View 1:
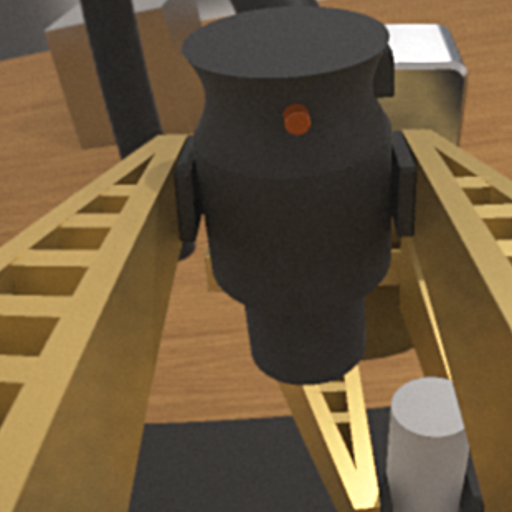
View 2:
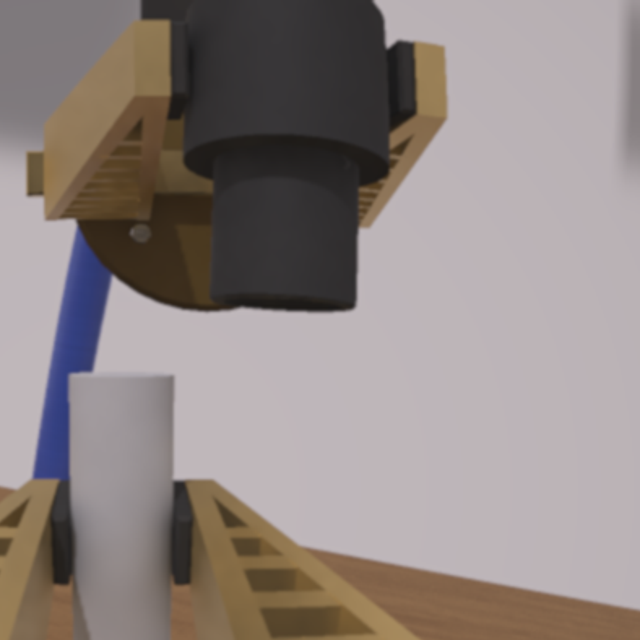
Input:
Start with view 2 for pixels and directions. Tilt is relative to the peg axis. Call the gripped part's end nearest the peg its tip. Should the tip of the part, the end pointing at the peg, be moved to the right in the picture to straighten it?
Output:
Yes
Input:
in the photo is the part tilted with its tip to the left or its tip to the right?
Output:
left
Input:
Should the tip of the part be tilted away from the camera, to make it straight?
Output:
Yes
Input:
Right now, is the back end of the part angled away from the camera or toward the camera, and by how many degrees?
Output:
Away from the camera, 2 degrees
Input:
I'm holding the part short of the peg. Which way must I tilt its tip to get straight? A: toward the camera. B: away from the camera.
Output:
B
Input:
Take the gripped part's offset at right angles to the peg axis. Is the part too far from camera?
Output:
No
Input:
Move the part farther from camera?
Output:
Yes
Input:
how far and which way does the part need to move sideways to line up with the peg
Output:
20 mm left
